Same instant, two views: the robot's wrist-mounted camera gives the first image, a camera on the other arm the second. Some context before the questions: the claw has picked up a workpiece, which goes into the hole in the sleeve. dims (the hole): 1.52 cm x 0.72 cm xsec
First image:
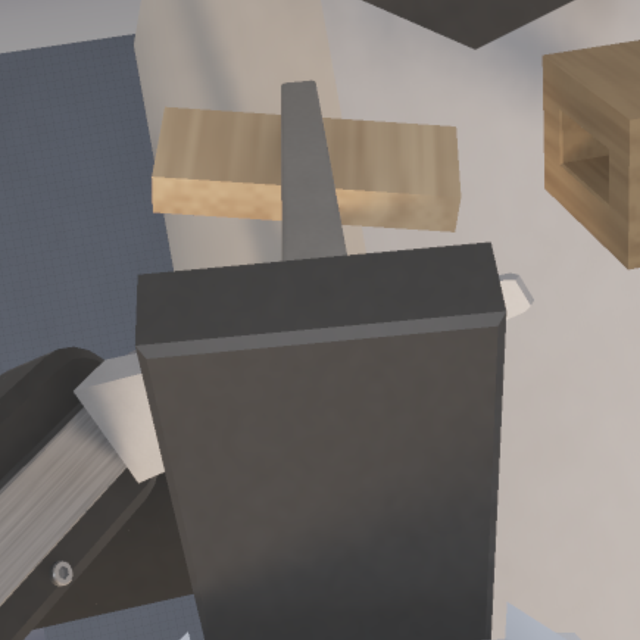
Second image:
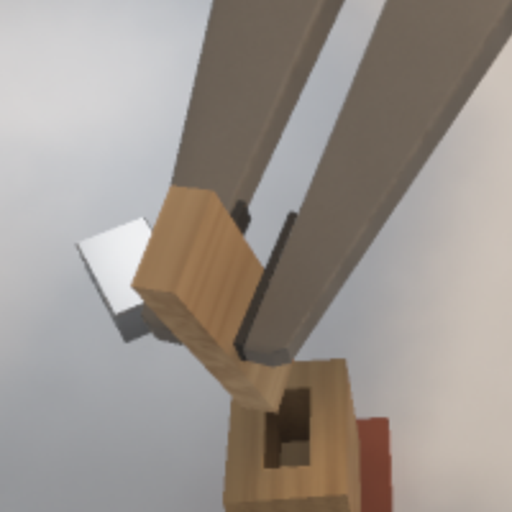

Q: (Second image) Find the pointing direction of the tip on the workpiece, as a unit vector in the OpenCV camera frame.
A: [0.14, 0.41, 0.90]
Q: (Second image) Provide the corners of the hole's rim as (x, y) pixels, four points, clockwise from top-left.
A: [267, 390], [310, 387], [309, 464], [263, 468]
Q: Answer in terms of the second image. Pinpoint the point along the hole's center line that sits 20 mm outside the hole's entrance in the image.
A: [267, 347]
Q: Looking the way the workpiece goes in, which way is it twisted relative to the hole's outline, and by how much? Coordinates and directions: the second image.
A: Clockwise, 19°
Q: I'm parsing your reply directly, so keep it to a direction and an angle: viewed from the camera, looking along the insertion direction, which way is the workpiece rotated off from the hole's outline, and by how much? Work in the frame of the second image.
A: clockwise 19°
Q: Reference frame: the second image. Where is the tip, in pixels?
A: [273, 367]
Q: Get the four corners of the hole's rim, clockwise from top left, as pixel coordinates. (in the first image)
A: [559, 111], [608, 151], [608, 206], [560, 163]
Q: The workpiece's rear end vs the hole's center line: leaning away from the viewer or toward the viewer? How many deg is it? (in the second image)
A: toward, 11°
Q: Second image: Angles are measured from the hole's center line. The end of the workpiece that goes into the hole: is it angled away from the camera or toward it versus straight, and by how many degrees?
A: Away from the camera, 11°
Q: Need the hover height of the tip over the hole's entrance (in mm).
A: 16 mm
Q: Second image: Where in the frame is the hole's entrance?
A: [287, 426]
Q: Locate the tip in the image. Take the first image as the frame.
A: [455, 178]
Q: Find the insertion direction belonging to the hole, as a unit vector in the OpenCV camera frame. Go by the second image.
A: [0.01, 0.63, 0.78]
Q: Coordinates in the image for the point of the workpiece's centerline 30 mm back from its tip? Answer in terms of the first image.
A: [213, 162]
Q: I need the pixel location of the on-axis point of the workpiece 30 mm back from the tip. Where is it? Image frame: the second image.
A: [195, 266]
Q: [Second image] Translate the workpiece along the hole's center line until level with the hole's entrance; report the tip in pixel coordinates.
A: [289, 431]
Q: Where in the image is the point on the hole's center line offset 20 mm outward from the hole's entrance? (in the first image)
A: [430, 183]
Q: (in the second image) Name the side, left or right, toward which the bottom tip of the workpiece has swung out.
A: right
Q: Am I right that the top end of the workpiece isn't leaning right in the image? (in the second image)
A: Yes
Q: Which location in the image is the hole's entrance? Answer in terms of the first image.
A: [583, 157]
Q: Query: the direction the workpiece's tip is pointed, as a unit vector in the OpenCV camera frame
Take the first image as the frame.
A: [1.00, 0.07, 0.02]
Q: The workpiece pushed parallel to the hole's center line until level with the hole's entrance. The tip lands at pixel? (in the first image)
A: [580, 157]
